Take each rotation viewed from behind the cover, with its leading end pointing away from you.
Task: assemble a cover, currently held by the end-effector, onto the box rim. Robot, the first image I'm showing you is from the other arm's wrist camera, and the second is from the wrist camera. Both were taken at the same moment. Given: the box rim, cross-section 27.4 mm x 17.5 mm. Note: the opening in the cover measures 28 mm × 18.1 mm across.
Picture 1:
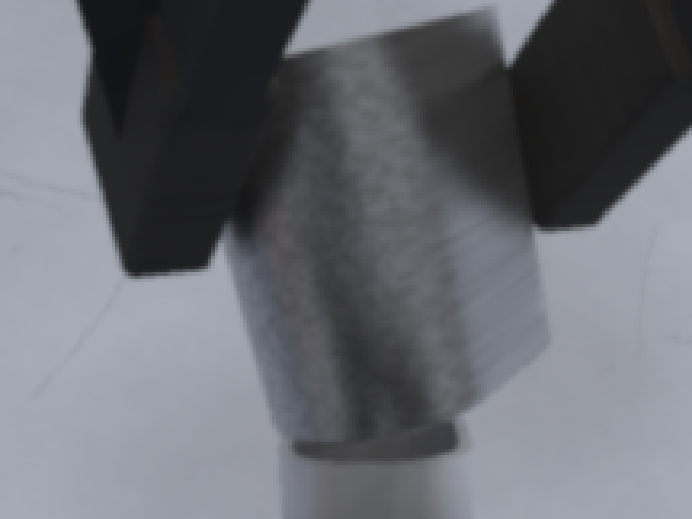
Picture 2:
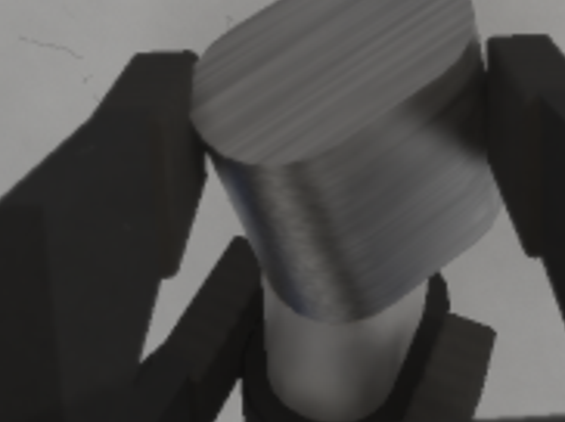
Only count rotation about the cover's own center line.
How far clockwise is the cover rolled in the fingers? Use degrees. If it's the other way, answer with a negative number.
-32
